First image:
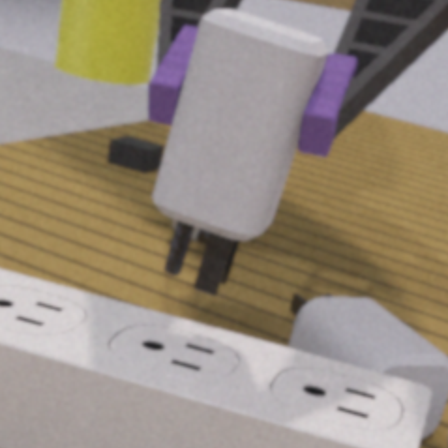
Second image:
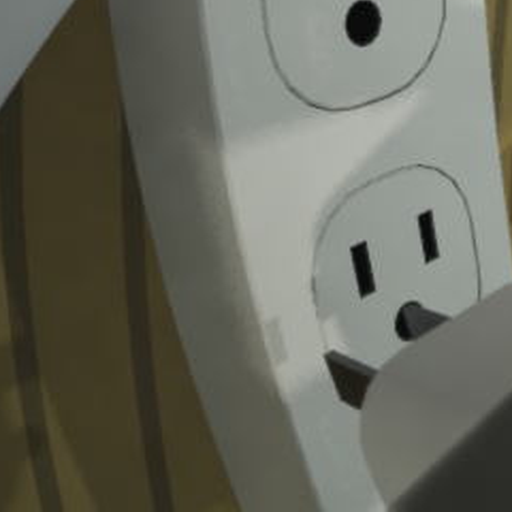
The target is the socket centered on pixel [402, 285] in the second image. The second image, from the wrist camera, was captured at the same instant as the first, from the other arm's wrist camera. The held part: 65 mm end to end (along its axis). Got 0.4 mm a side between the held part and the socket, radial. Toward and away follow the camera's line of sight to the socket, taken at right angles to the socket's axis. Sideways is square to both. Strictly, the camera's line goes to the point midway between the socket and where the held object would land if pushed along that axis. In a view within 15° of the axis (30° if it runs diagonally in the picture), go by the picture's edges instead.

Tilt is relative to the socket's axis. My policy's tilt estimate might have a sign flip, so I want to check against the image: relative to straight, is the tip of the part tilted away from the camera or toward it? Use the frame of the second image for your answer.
The tip is tilted away from the camera.
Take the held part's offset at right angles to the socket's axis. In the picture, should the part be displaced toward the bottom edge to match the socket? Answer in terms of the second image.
No
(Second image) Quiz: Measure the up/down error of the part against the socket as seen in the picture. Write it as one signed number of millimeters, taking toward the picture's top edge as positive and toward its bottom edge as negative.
-13 mm
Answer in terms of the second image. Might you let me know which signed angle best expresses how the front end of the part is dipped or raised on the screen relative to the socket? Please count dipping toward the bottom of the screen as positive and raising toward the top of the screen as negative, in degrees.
+2°
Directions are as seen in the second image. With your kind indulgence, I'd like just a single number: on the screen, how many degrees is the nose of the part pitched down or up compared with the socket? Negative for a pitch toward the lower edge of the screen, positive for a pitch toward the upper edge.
-2°
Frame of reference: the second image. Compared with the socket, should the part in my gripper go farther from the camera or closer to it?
It should go farther from the camera.
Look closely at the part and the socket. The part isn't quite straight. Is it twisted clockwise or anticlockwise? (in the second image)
anticlockwise
